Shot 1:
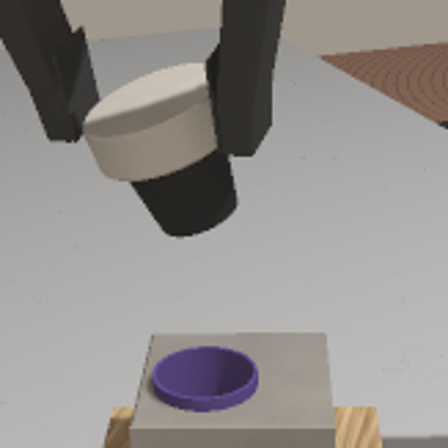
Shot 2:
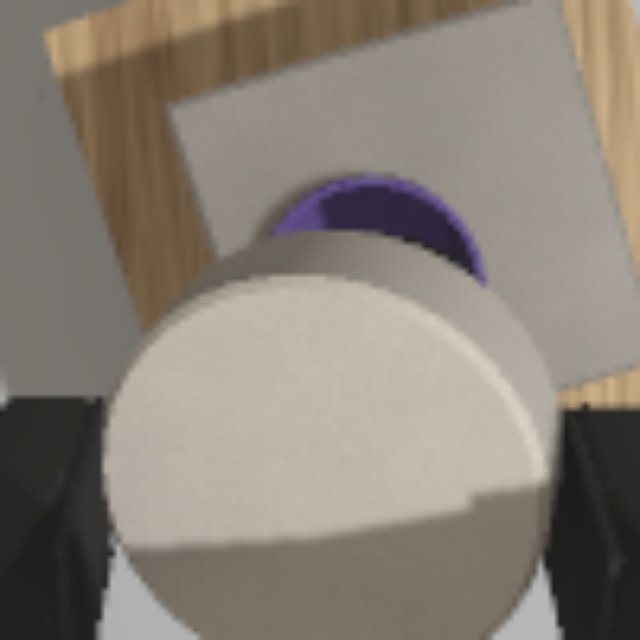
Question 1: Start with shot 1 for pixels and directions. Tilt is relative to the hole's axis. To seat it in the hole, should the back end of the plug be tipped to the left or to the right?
right

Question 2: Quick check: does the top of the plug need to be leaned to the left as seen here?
No.

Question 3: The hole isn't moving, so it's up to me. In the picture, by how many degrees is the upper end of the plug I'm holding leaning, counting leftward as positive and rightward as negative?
18°

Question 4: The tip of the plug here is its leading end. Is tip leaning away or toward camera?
away

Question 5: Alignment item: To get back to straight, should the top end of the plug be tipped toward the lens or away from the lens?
The top end should be tipped 7° away from the lens.

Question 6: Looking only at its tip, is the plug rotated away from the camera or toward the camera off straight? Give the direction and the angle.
Away from the camera, 7°

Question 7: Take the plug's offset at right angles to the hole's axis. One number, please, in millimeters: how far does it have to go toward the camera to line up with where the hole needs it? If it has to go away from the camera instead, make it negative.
+2.3 mm

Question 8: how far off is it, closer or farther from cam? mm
farther, 2.3 mm

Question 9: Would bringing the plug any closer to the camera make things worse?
No
